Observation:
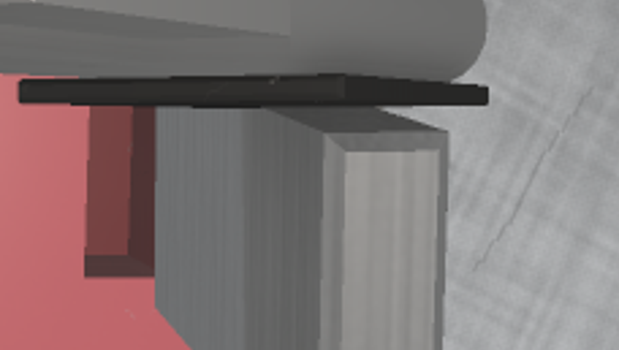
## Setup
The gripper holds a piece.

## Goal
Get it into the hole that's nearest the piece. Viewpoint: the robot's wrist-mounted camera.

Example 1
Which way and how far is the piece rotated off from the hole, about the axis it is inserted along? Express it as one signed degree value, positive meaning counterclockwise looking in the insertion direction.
+2°

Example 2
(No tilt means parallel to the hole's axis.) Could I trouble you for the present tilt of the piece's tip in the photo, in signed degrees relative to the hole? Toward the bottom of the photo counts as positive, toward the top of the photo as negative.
-5°

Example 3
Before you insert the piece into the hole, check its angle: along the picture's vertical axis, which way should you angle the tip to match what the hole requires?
Down

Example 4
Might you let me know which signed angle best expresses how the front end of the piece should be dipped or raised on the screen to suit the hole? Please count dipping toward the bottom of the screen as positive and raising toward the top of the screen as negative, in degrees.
+5°

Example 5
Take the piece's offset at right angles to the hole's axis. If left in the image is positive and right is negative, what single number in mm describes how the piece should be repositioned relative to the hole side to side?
+1.4 mm

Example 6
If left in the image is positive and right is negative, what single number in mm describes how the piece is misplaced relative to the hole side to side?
-1.4 mm

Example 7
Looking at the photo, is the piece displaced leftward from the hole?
No
